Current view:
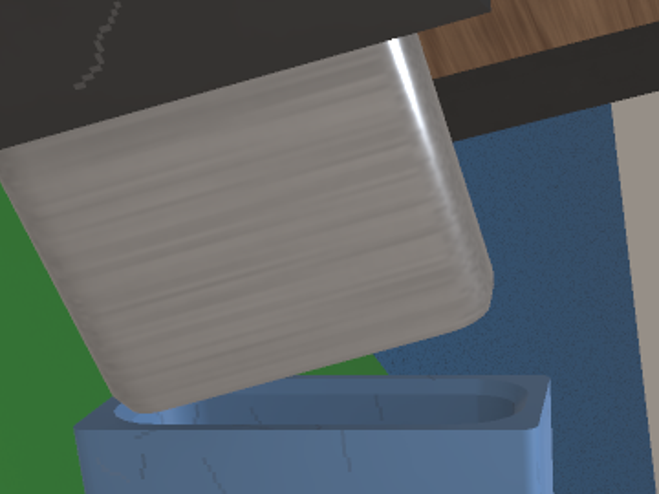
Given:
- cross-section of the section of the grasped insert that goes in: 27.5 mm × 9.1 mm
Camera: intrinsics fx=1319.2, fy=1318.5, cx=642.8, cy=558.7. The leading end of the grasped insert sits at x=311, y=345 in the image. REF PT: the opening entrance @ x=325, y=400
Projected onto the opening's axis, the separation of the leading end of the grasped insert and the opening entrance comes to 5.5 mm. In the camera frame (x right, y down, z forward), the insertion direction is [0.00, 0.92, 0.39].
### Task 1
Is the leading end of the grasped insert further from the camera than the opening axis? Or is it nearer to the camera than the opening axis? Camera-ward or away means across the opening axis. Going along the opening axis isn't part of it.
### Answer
nearer
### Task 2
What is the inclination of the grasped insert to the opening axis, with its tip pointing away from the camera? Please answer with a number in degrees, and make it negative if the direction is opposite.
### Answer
8
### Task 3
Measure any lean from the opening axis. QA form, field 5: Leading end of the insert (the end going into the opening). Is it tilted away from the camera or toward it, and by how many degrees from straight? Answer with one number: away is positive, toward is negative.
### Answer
8°
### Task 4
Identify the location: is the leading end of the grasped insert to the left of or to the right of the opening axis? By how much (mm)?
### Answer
left, 0.6 mm
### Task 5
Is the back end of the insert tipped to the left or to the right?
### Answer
left
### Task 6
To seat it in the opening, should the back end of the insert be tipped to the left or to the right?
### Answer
right
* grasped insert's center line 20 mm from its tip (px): x=192, y=60
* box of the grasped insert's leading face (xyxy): [122, 274, 491, 422]
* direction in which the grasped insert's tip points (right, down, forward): [0.23, 0.80, 0.56]
